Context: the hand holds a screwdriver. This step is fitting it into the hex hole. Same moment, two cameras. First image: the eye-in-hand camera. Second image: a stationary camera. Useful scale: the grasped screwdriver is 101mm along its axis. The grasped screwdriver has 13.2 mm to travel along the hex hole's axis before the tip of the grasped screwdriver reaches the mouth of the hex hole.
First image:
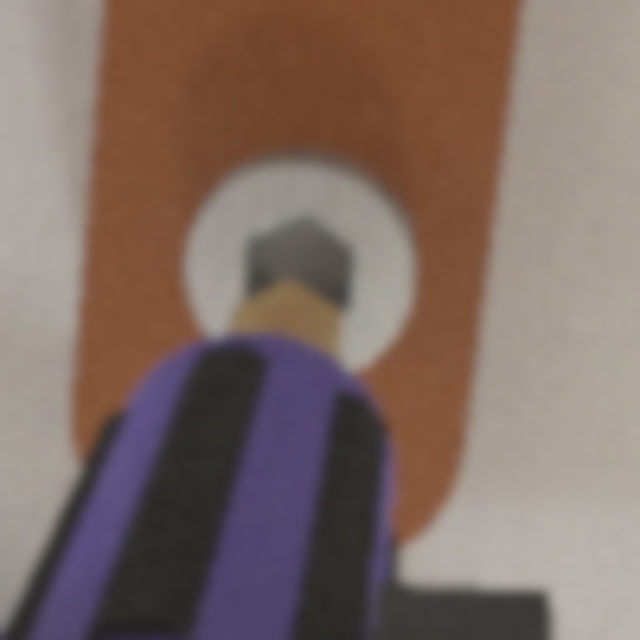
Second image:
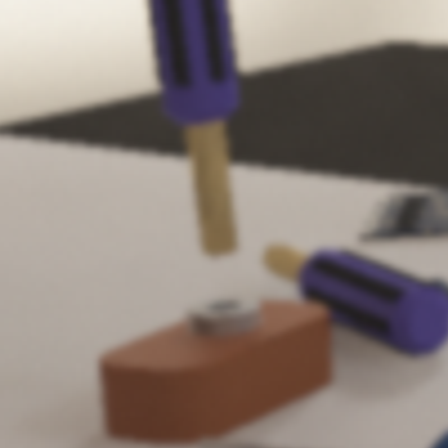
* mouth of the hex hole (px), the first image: [299, 275]
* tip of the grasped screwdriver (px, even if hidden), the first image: [287, 337]
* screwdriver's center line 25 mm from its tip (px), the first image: [265, 421]
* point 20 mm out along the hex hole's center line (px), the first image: [279, 344]
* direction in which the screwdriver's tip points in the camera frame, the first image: [0.09, -0.28, 0.95]
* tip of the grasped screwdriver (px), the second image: [220, 252]
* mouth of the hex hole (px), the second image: [223, 305]
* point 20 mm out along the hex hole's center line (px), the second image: [215, 227]
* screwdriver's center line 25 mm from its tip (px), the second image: [207, 154]
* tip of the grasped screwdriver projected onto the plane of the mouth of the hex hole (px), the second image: [225, 304]
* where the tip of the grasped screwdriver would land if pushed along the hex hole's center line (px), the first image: [300, 291]

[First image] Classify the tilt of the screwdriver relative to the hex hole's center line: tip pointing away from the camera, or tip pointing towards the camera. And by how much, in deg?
away, 2.8°

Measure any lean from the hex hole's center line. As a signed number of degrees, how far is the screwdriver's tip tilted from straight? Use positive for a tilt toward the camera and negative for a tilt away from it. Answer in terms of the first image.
-2.8°

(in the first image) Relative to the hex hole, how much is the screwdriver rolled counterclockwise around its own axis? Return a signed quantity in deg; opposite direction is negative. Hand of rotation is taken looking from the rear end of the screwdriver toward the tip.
4.4

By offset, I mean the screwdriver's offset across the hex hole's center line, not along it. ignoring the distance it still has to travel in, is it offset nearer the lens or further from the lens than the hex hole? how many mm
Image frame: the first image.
further from the lens, 1 mm

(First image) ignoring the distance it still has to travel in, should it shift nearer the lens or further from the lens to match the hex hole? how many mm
nearer the lens, 1 mm

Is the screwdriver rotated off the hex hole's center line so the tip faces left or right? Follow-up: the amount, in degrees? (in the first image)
left, 0.1°
